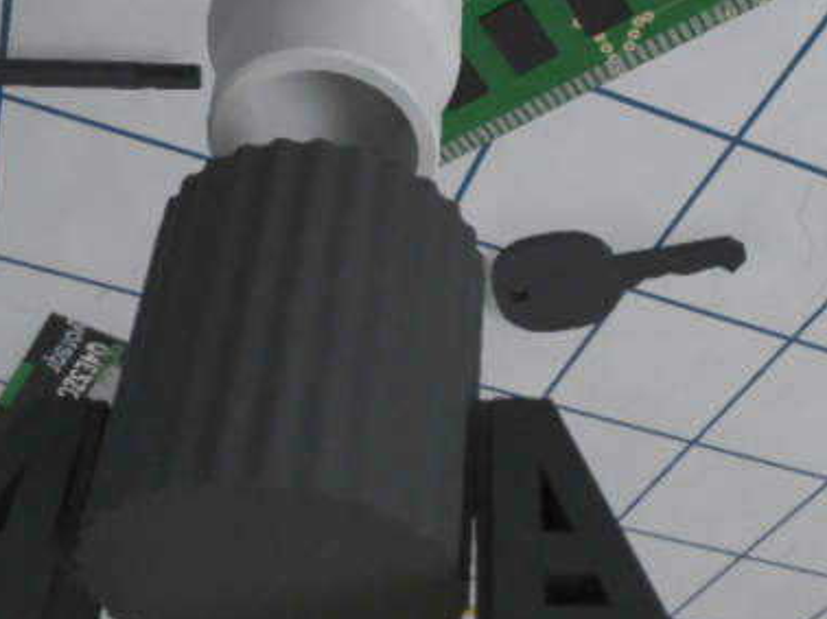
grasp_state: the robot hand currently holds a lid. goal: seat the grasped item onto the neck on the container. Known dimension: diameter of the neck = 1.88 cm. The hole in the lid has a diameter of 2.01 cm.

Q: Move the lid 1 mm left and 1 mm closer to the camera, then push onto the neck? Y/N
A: No. Tilt the lid's tail end 2.1 degrees right, pivoting on its leading end. Then make that move, and push it straight on.
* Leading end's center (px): (323,268)
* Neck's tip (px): (323,151)
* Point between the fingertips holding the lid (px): (298,428)
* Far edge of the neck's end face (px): (315,235)
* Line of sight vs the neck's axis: 40.5 degrees
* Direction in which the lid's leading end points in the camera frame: [0.04, -0.83, 0.56]
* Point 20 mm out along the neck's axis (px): (303,338)
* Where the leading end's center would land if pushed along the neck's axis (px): (334,162)
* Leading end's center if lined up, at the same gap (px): (312,257)
